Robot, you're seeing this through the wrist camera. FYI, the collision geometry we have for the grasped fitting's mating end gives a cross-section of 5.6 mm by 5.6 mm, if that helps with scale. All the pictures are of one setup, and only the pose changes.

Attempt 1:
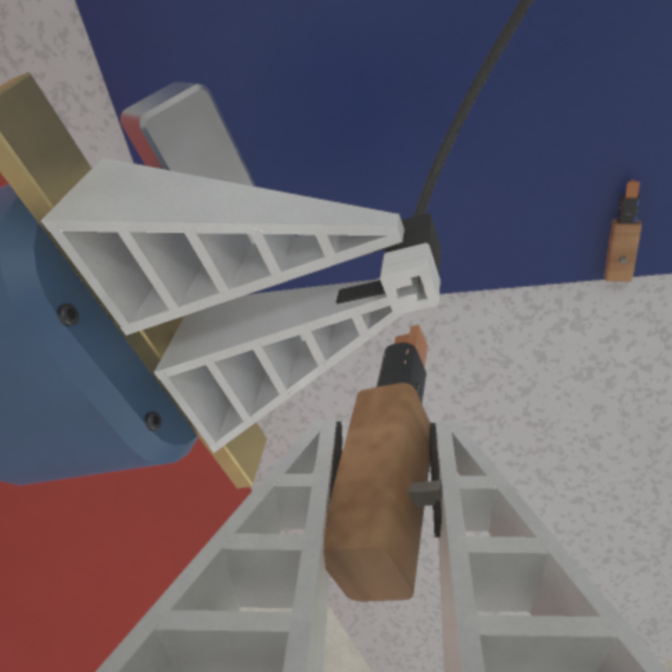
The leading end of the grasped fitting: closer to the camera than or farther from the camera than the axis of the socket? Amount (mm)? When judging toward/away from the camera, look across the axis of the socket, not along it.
farther, 3 mm
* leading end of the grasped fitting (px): x=410, y=337
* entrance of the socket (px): x=409, y=291
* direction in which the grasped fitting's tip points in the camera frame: [0.16, -0.70, 0.69]

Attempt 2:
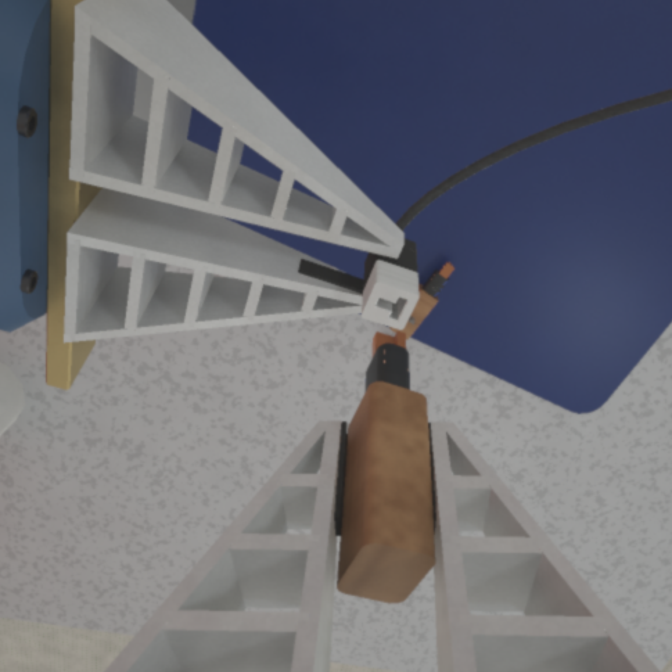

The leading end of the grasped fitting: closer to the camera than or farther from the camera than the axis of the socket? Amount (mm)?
closer, 2 mm
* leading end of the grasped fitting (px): x=387, y=338
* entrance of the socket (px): x=389, y=306
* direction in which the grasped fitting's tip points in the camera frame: [0.02, -0.69, 0.72]
